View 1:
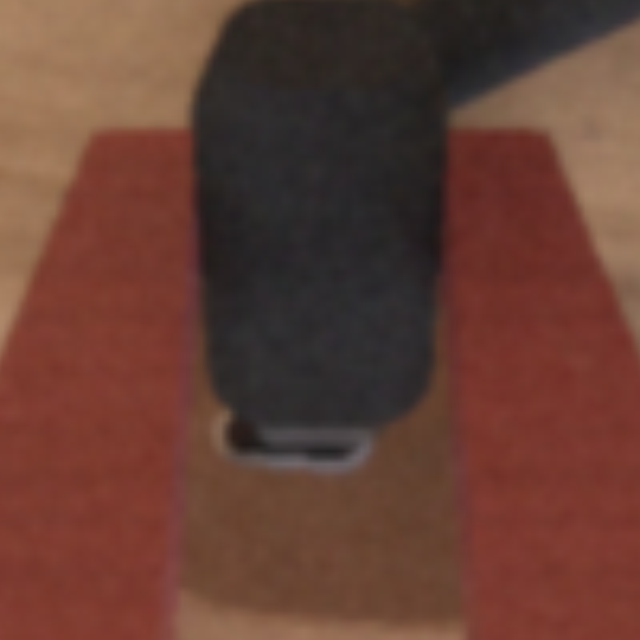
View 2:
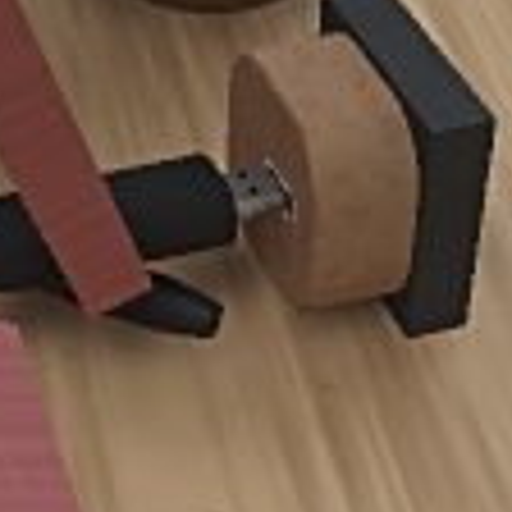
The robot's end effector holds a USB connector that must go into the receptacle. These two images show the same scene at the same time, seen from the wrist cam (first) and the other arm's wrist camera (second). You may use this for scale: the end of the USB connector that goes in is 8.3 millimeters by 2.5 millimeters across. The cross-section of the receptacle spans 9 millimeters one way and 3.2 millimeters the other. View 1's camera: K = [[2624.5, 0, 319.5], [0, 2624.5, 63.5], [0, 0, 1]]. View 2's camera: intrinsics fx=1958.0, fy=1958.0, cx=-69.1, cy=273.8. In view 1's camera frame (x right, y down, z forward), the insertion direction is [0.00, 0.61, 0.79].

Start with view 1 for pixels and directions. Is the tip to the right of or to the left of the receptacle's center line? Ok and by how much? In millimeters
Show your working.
Tip at (320, 429), receptacle at (292, 436)
Gap along the axis ≈ 0.1 mm
Pushed straight in, it lands at (320, 430)
Its miss has a component of 28.0 px to the right
Scale that way ≈ 15.47 px/mm
Offset = 28.0 / 15.47 = 1.8 mm
=> right, 1.8 mm

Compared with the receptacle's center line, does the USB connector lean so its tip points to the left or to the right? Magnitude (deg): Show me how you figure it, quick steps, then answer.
Tip at (320, 429)
30 mm back along its center line: (320, 160)
If it were straight, that would be at (320, 160)
The difference has a component of 0.0 px to the left
At about 18.0 px/mm, that's 0.0 / 18.0 = 0.0 mm
Its rear end leans asin(0.0 / 30) = 0° that way
=> 0 degrees
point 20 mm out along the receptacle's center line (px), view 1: (289, 267)
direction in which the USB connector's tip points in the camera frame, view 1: [0.00, 0.61, 0.79]
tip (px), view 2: (272, 186)
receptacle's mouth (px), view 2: (279, 190)
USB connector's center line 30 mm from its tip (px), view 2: (38, 236)
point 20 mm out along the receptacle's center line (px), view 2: (123, 224)
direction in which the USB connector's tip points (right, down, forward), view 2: [0.97, -0.21, 0.14]
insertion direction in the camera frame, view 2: [0.97, -0.21, 0.14]
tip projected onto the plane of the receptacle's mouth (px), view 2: (274, 185)

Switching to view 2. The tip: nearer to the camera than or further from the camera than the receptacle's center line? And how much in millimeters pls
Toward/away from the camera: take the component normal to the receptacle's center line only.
further, 1.7 mm

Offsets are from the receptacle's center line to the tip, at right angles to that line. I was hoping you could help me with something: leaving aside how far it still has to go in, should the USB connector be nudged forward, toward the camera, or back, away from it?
forward
